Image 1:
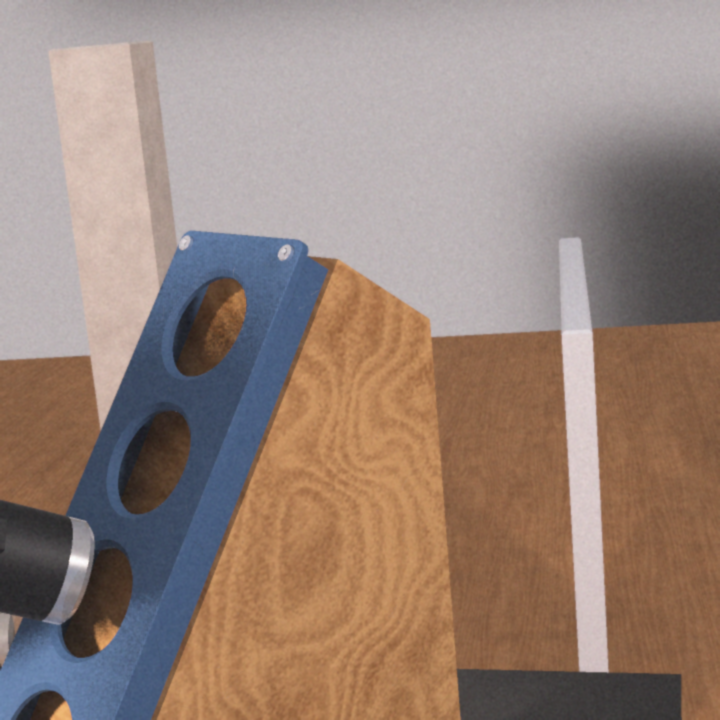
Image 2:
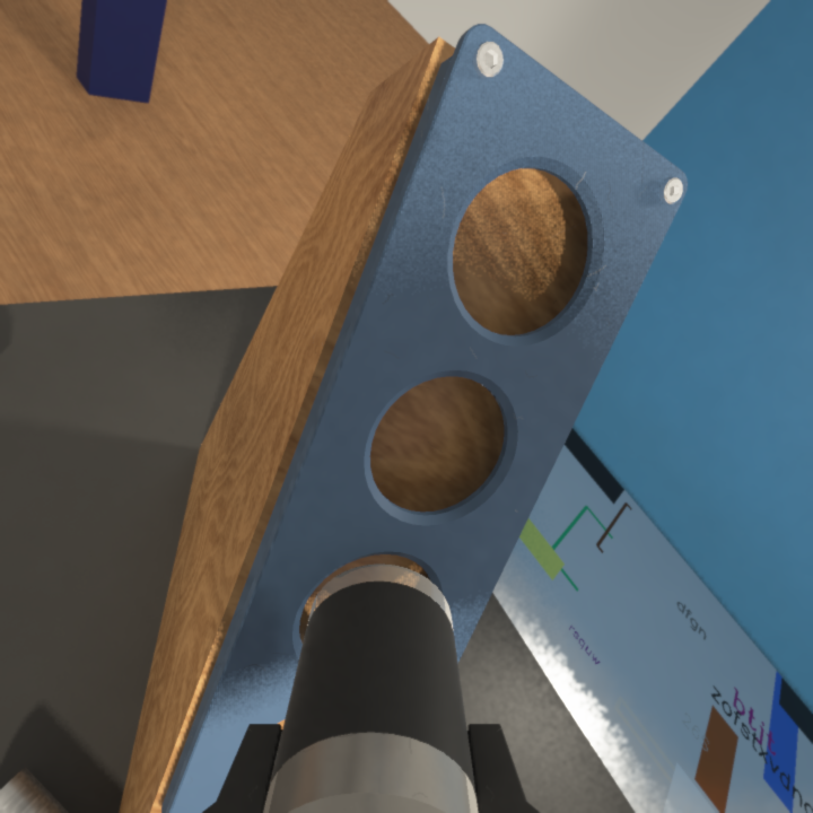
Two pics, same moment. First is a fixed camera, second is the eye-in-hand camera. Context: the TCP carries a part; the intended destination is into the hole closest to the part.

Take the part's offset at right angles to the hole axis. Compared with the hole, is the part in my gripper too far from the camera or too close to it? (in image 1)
It's too far from the camera.
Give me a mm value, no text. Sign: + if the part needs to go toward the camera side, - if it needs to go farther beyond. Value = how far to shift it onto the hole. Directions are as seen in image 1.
2.0
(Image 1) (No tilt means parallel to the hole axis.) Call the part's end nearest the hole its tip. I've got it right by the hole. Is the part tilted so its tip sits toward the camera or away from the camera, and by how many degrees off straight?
Tip toward the camera, 19°
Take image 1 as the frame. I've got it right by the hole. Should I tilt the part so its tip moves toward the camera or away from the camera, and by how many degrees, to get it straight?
Tip away from the camera, 19°
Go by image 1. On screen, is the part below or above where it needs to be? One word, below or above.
above
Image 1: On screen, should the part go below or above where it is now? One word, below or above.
below
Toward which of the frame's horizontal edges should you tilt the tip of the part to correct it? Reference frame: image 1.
Toward the bottom edge
